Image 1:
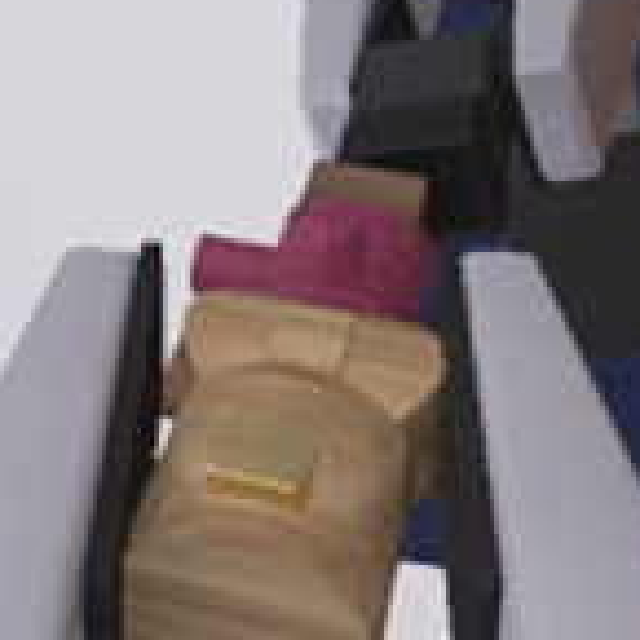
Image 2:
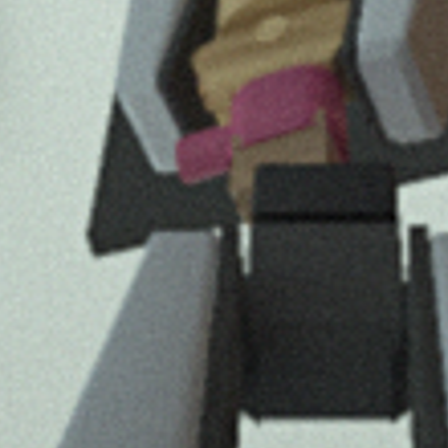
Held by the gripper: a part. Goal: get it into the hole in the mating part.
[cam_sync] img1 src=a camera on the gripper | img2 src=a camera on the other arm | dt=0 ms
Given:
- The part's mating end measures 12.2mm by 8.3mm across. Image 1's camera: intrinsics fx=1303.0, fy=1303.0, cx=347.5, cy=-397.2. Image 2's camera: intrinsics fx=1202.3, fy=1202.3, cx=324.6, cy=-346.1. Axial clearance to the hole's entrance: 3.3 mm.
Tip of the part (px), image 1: (369, 200)
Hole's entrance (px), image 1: (418, 197)
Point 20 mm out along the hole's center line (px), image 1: (392, 337)
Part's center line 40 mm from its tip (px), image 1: (266, 539)
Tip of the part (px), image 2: (289, 204)
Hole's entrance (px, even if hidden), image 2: (325, 205)
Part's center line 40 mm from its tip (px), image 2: (286, 9)
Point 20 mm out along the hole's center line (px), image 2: (325, 93)
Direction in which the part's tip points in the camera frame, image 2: [0.04, 0.30, -0.95]
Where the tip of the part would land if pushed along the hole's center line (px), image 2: (289, 224)
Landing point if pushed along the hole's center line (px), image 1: (374, 180)

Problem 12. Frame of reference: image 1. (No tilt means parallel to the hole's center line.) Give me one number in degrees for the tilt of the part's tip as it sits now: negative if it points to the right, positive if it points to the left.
-2.2°

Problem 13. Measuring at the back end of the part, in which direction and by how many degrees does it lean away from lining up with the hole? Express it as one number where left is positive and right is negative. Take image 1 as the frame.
+2.2°

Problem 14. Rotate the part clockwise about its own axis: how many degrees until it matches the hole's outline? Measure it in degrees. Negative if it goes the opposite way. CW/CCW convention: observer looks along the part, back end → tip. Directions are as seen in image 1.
-18.7

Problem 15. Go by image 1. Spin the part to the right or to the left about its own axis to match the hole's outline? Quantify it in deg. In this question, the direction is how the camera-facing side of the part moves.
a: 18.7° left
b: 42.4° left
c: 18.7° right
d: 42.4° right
a

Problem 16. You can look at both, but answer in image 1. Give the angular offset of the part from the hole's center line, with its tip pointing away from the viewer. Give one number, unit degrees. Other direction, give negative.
-1.0

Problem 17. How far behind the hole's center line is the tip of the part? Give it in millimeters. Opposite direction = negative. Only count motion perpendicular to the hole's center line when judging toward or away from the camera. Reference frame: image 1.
-0.6
